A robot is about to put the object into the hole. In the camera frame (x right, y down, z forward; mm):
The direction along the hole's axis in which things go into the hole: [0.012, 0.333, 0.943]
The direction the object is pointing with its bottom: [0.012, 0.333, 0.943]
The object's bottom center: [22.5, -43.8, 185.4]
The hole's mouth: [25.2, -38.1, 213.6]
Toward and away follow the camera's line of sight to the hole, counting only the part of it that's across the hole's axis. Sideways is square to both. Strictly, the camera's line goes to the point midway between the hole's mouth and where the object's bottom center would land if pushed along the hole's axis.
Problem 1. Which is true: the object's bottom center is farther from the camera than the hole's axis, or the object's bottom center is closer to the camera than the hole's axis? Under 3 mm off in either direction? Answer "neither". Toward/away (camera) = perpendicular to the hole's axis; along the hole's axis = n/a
Closer
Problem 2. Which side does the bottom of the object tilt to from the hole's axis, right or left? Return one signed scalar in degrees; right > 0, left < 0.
0
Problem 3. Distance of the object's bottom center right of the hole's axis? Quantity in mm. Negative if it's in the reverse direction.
-1.5
